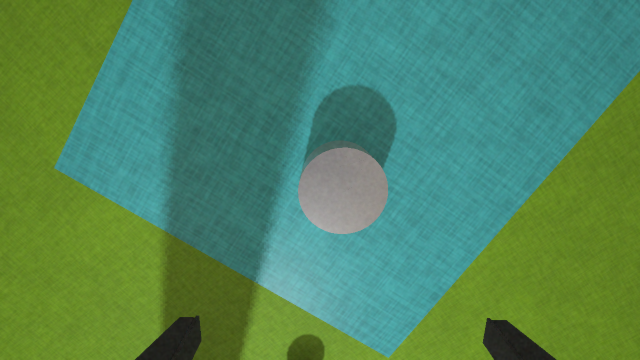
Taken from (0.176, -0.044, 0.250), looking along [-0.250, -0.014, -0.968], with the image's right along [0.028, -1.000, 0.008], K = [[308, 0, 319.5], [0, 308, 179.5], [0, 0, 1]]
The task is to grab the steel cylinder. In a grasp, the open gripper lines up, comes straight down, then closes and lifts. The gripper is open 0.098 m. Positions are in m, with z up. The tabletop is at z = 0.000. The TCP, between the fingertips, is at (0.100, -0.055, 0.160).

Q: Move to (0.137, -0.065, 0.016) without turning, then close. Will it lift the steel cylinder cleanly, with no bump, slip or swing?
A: No.

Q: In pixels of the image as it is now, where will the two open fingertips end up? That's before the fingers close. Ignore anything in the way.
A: (278, 153) and (406, 155)

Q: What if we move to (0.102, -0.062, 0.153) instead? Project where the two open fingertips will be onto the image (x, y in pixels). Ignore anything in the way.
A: (226, 310) and (492, 313)

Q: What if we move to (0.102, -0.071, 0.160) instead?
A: (246, 324) and (530, 327)

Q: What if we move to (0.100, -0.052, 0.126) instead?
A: (221, 272) and (436, 274)

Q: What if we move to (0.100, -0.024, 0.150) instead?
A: (127, 306) and (387, 308)
